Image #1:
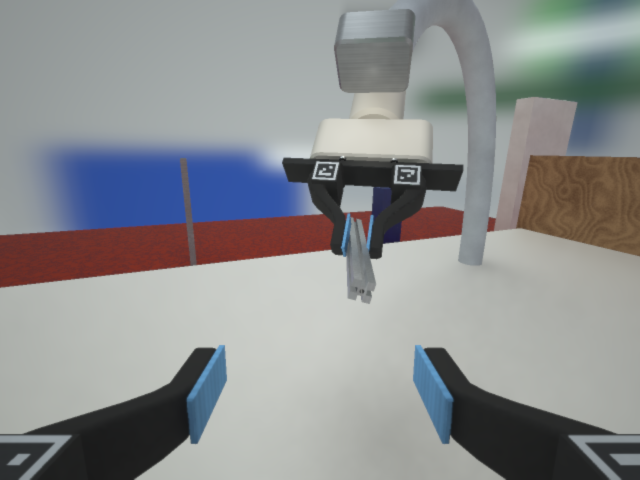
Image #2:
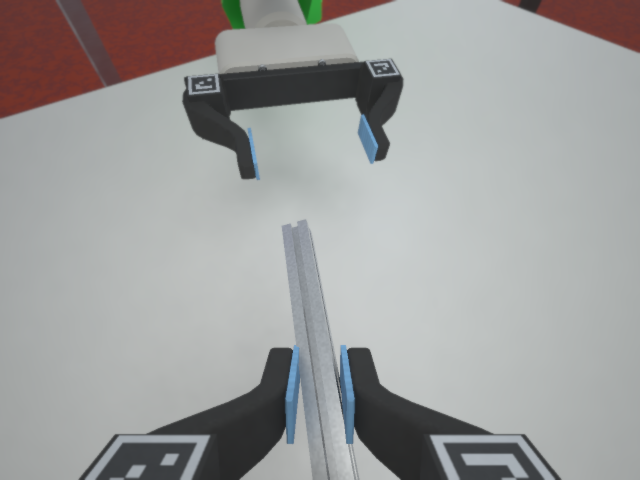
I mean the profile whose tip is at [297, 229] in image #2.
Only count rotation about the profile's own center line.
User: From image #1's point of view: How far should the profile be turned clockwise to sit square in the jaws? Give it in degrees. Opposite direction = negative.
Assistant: -12

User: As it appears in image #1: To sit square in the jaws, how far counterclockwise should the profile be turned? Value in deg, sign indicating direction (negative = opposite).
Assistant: 12

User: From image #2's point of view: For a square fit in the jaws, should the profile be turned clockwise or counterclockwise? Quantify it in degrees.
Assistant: 12 degrees clockwise

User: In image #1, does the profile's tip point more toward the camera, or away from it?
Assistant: toward

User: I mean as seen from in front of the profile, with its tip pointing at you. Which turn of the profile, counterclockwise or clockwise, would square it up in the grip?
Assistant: counterclockwise
